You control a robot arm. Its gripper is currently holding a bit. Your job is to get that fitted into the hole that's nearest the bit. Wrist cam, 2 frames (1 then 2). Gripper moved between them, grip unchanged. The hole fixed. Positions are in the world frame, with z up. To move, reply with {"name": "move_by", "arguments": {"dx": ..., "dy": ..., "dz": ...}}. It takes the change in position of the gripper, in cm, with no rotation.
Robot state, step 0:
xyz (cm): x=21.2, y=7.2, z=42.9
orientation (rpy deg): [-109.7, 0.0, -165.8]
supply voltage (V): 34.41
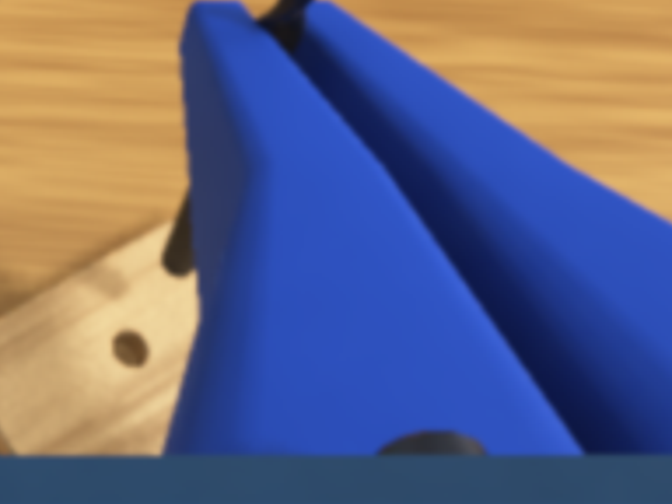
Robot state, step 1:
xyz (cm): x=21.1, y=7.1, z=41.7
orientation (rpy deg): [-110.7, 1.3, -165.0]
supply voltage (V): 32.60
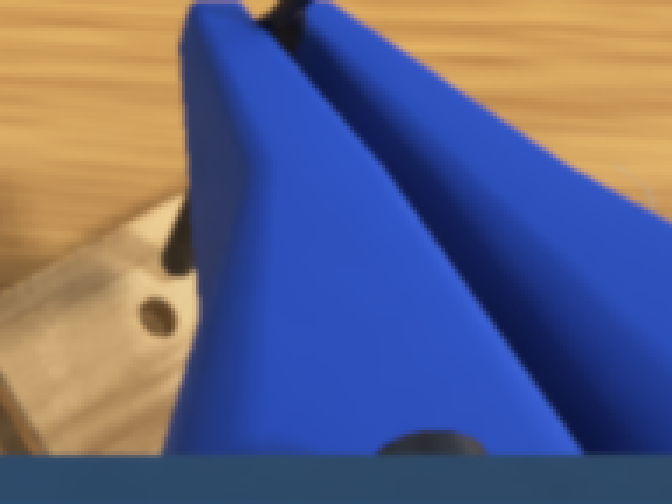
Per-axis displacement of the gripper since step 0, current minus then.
x=-0.1, y=-0.1, z=-1.2
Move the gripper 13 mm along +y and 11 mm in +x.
{"name": "move_by", "arguments": {"dx": 1.1, "dy": 1.3, "dz": 0.0}}
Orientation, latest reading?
[-110.7, 1.3, -165.0]
